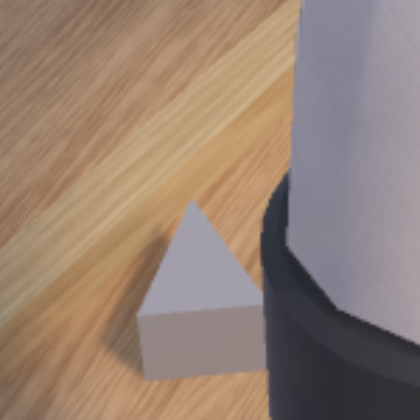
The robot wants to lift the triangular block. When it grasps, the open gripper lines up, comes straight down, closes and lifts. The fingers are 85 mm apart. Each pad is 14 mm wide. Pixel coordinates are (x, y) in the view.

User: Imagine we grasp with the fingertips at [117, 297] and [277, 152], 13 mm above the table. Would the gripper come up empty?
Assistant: Yes.
